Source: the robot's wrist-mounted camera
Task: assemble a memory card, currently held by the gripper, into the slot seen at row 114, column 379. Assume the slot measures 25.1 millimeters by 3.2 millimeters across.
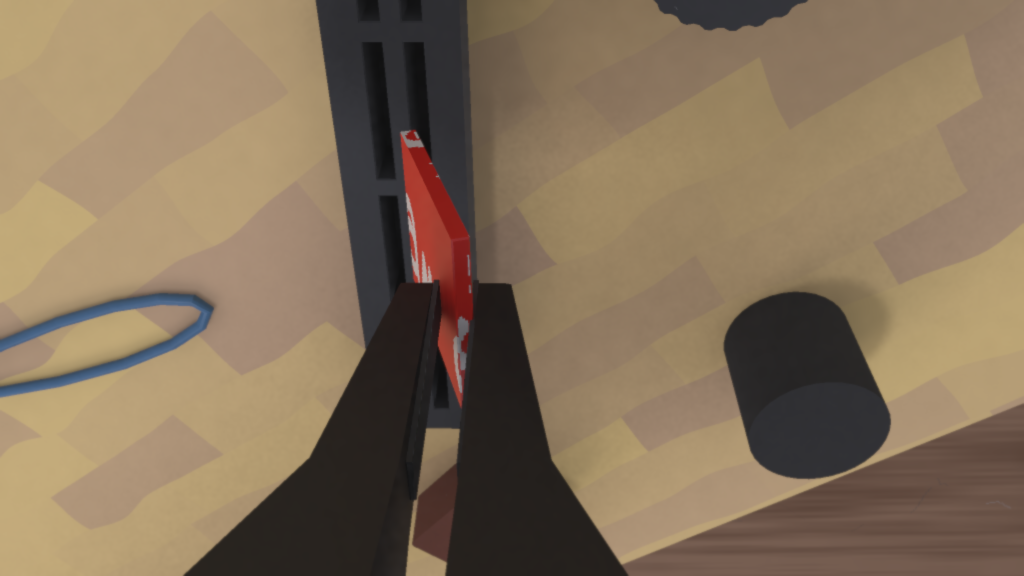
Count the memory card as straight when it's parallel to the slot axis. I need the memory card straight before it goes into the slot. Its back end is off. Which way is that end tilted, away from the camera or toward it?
Toward the camera.

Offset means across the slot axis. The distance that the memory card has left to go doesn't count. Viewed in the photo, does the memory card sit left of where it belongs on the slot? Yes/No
No

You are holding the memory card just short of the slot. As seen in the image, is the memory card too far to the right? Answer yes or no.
Yes

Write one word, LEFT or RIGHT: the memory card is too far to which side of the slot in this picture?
RIGHT

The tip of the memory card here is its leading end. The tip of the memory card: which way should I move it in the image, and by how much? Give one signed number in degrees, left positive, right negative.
-15.1°

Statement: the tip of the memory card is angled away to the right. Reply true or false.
false

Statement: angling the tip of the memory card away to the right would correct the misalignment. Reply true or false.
true
